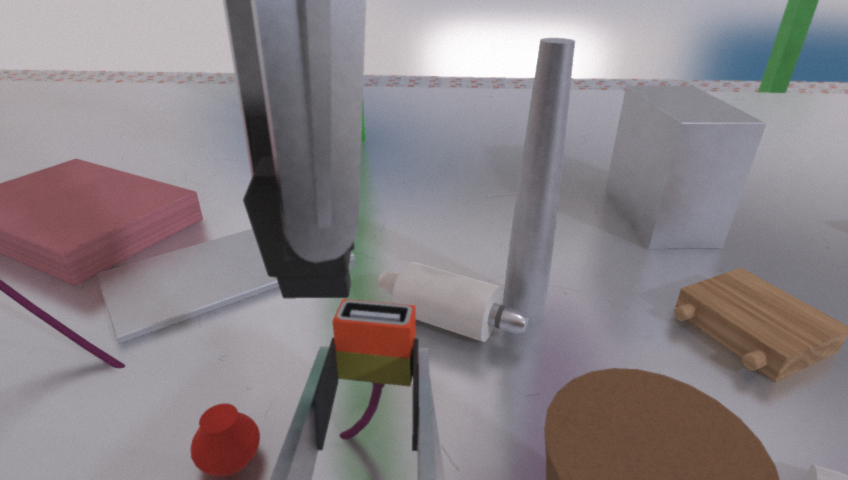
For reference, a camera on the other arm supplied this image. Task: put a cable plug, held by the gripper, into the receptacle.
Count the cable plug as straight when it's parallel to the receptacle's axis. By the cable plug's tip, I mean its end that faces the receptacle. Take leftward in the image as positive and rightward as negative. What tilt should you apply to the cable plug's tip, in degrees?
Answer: 4°
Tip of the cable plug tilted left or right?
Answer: Right
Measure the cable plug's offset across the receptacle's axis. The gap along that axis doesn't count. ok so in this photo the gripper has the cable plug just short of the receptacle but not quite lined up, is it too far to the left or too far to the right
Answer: too far to the left
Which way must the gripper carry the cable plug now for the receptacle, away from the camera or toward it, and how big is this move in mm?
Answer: Away from the camera, 1 mm.
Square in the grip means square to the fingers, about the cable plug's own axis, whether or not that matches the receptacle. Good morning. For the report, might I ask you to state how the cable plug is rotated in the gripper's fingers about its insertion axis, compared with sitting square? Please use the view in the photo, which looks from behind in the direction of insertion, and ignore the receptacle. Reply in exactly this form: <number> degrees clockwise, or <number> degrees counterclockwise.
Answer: 33 degrees clockwise
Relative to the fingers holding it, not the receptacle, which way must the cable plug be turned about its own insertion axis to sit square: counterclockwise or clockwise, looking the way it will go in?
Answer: Counterclockwise
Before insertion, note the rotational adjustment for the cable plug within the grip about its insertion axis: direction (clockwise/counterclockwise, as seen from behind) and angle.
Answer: Counterclockwise, 33°
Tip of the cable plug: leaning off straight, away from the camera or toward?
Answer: Away
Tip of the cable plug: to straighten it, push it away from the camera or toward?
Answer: Toward
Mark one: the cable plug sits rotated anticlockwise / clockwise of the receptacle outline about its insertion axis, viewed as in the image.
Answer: anticlockwise
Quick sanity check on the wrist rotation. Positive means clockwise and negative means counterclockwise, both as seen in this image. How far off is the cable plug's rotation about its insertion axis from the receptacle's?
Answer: -8°
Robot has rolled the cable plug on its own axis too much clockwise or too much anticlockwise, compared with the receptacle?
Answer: anticlockwise
